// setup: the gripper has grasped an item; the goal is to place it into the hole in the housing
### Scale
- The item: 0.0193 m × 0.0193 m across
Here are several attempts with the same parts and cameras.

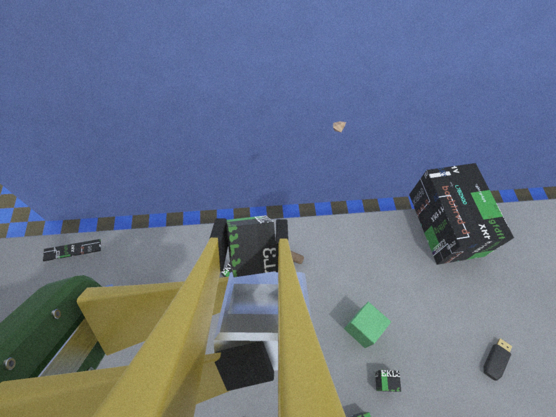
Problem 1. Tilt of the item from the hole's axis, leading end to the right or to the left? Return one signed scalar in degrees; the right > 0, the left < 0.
5

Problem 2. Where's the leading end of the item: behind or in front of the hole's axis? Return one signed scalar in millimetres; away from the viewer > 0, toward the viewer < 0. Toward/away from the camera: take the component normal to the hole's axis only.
8.7

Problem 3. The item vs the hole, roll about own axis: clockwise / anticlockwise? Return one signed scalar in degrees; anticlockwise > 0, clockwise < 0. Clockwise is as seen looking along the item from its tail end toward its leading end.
12

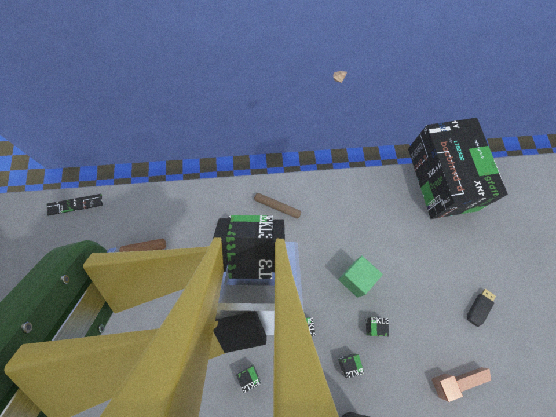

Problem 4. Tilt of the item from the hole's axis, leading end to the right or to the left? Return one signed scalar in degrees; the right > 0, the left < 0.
0

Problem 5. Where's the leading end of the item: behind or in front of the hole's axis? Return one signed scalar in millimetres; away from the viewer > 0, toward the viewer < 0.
0.0

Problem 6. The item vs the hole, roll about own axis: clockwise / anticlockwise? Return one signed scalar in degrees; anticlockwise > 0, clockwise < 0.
0

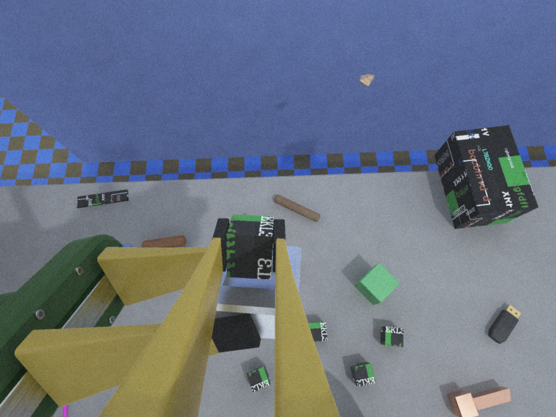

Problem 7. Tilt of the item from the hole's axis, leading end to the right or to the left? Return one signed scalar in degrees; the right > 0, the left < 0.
-2

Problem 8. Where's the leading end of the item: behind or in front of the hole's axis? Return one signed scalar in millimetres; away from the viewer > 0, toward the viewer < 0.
-2.4

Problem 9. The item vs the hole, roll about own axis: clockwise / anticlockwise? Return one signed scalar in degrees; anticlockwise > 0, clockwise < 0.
4

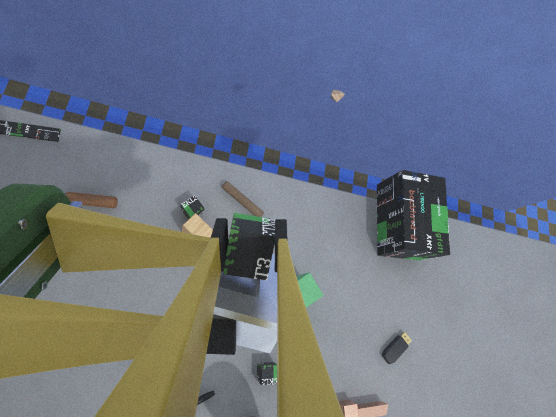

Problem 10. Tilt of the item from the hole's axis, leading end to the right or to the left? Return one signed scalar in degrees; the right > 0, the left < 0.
11

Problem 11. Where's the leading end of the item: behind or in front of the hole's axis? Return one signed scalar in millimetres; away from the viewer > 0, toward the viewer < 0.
2.9

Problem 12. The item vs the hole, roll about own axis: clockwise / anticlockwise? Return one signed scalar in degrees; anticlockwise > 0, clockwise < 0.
0

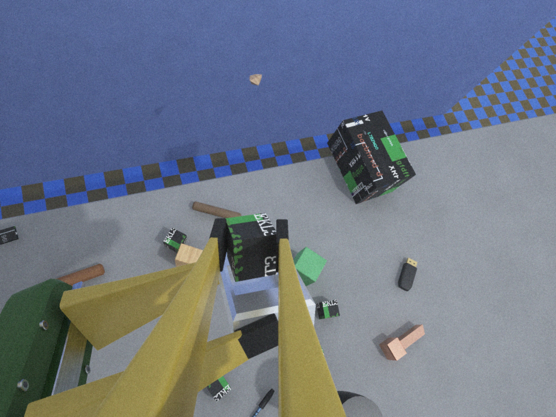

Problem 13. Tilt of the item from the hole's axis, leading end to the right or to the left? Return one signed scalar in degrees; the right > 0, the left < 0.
0

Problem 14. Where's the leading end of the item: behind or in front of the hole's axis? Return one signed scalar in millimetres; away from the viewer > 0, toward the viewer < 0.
-5.6

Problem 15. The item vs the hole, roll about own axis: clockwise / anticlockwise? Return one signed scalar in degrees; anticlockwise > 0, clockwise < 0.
1

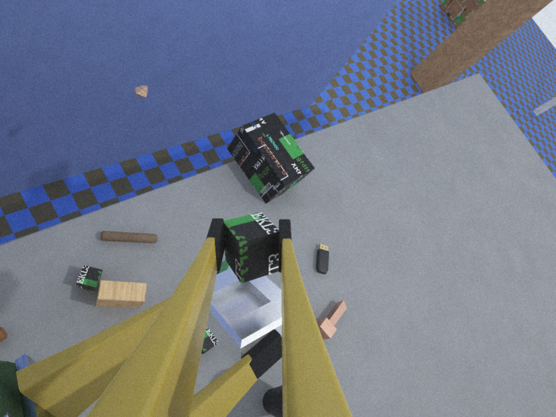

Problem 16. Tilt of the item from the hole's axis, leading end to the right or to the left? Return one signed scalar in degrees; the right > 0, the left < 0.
0

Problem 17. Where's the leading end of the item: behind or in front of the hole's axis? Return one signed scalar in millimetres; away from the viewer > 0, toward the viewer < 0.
-3.5

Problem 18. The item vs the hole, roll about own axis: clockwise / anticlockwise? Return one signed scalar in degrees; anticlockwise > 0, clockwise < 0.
-10

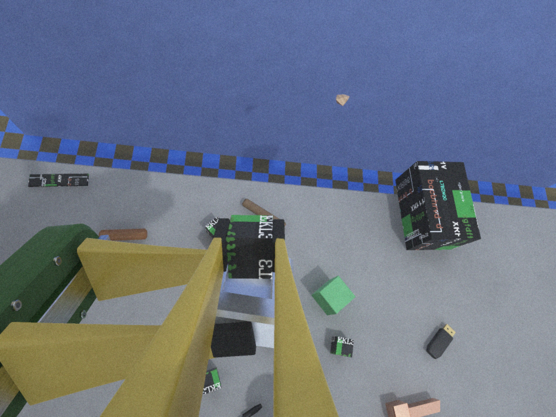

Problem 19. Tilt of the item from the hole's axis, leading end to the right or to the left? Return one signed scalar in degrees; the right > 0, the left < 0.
10

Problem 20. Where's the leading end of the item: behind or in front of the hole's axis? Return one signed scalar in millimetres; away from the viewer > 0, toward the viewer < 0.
-2.7

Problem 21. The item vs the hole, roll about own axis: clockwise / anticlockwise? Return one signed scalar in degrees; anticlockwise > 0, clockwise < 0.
1

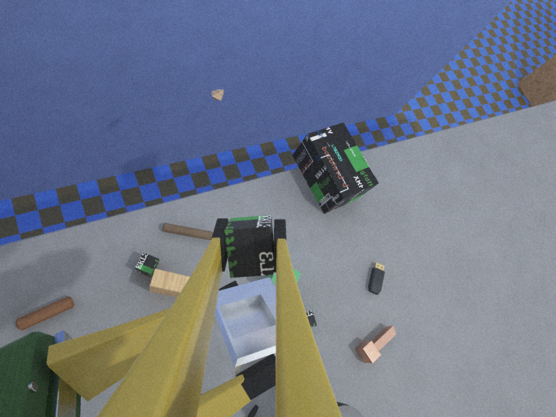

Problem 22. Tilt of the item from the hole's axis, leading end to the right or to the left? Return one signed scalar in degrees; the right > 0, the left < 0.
4

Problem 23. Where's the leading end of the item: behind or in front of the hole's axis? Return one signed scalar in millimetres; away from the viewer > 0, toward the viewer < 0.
-3.7

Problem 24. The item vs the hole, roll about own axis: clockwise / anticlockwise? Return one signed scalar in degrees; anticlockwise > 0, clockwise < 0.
-24
